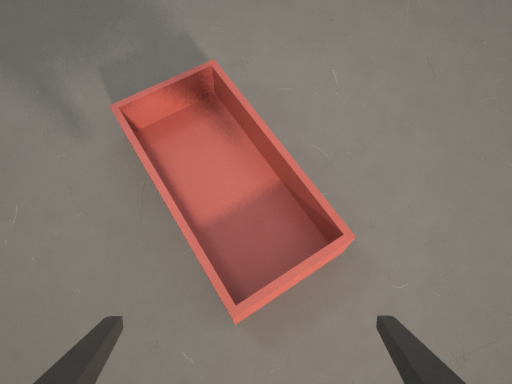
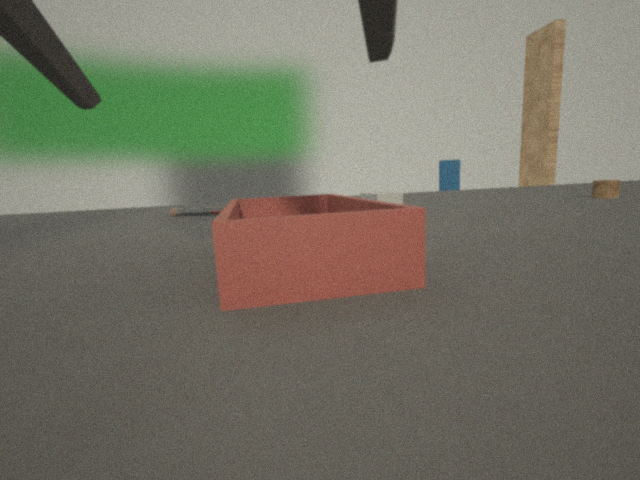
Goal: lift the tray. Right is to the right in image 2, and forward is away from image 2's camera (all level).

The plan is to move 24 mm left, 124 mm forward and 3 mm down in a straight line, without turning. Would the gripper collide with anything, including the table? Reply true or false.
false
